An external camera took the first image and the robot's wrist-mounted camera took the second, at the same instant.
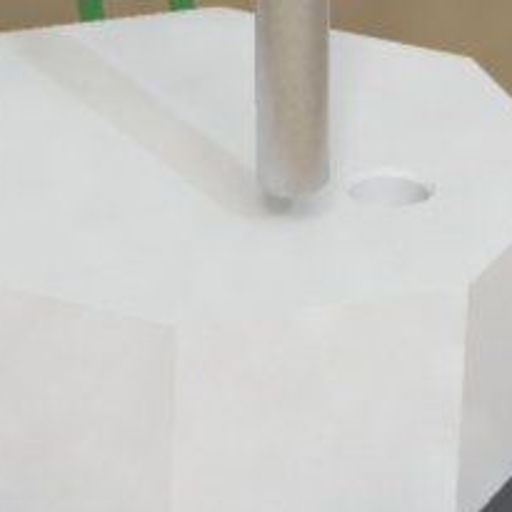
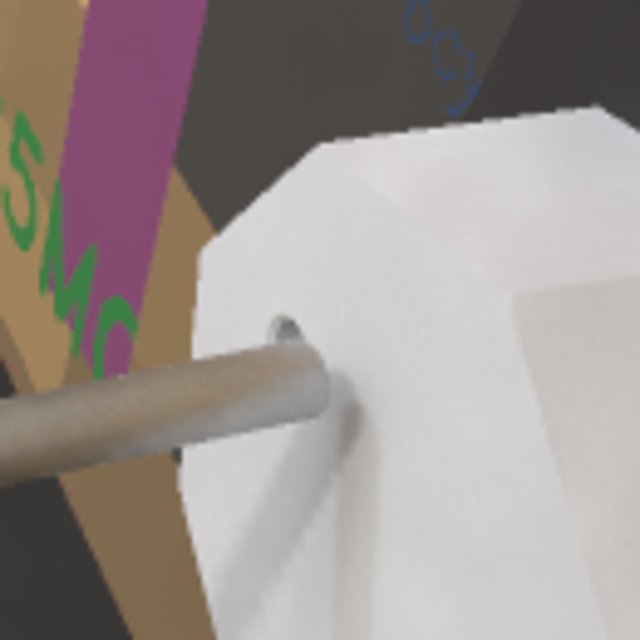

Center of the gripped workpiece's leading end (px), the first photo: x=293, y=186
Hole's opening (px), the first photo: x=389, y=187
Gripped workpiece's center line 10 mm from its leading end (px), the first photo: x=292, y=88
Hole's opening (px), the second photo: x=287, y=361
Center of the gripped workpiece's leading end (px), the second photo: x=313, y=376
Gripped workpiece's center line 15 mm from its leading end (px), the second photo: x=150, y=411
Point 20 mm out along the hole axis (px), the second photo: x=85, y=393
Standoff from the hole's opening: 4.6 mm
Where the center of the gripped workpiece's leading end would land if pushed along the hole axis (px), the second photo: x=362, y=368
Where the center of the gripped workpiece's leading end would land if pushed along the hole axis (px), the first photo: x=291, y=230

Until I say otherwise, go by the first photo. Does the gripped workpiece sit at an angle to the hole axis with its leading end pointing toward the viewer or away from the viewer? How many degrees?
2° toward

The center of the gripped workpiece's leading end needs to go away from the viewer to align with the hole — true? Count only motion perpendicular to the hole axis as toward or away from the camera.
Yes

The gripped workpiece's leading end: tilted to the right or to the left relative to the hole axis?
Right

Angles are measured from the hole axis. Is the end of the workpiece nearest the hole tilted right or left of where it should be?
right
